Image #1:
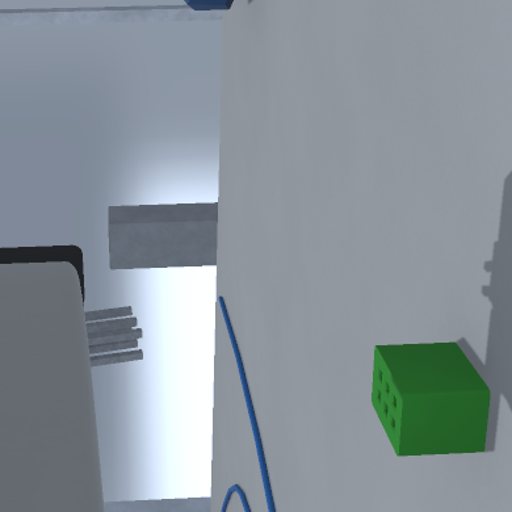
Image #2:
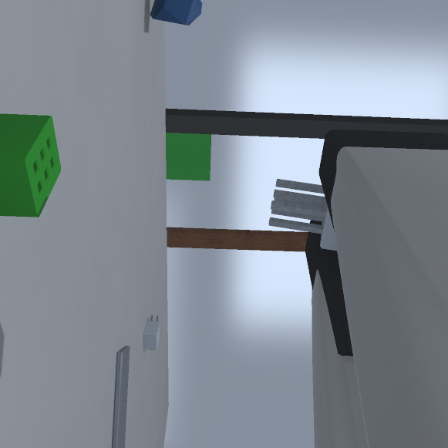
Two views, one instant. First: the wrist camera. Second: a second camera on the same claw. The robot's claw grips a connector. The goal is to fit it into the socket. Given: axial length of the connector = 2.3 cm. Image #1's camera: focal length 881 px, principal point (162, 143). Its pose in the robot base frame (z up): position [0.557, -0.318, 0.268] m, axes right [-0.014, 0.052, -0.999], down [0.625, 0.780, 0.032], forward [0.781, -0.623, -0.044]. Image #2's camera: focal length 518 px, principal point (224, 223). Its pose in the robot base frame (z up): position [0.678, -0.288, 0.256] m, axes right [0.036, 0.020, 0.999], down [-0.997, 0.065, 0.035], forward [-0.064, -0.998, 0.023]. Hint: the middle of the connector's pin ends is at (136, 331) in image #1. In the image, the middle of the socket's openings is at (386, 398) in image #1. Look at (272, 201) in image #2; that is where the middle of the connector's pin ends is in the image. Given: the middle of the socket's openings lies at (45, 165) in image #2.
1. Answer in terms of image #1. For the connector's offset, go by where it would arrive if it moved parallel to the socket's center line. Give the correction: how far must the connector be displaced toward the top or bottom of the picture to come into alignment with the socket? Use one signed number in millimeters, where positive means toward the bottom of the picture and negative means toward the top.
+11.1 mm
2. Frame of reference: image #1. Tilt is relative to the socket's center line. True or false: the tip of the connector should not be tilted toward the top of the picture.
True
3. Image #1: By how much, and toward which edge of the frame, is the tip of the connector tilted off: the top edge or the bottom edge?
6° toward the top edge
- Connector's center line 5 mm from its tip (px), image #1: (103, 336)
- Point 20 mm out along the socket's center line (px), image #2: (175, 169)
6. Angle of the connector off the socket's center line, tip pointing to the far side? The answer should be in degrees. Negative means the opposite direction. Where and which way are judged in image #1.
+10
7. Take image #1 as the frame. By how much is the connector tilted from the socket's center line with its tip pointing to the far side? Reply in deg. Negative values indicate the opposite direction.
+10
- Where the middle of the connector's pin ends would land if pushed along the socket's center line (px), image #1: (378, 322)
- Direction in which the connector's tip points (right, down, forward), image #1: [0.97, -0.09, 0.23]
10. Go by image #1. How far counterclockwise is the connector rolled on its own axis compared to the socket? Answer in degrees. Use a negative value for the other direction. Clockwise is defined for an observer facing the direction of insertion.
0
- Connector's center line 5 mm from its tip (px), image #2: (301, 205)
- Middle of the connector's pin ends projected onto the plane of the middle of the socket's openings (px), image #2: (63, 194)
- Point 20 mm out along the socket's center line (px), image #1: (251, 404)
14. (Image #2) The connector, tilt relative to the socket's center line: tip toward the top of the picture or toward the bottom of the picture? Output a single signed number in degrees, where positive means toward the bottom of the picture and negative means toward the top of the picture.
-6
